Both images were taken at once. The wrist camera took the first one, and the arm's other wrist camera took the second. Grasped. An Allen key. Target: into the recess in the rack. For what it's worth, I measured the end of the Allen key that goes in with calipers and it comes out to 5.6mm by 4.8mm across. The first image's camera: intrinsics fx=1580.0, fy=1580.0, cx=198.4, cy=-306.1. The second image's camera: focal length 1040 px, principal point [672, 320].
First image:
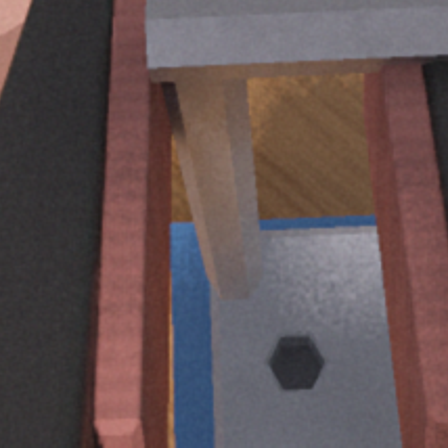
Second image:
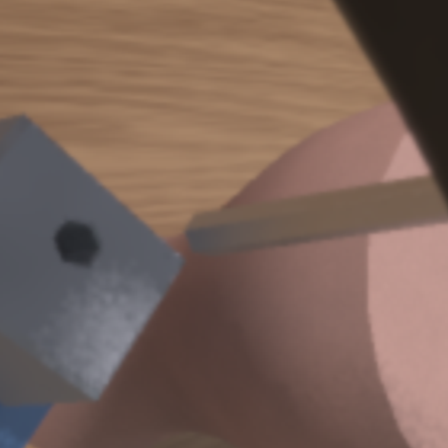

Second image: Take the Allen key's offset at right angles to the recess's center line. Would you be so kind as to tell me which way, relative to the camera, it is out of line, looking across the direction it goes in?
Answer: Away from the camera

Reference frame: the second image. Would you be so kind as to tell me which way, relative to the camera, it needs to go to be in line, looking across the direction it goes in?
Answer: Toward the camera
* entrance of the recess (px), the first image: [296, 362]
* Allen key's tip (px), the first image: [234, 274]
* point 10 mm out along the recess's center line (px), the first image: [296, 346]
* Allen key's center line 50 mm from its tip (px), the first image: [212, 134]
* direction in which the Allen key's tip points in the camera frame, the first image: [0.05, 0.51, 0.86]
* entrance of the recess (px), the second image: [78, 242]
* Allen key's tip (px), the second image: [201, 235]
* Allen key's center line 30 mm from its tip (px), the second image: [389, 206]
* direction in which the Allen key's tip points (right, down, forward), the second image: [-0.90, 0.07, 0.44]
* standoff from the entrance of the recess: 10.6 mm
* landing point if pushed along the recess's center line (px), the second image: [143, 244]
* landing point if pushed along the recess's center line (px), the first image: [238, 295]

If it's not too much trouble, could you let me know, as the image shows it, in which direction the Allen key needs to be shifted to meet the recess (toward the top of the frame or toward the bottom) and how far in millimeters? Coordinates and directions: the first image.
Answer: Toward the bottom of the frame, 6.5 mm

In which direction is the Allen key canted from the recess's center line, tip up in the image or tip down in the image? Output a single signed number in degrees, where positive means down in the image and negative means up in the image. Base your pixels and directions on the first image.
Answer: 0
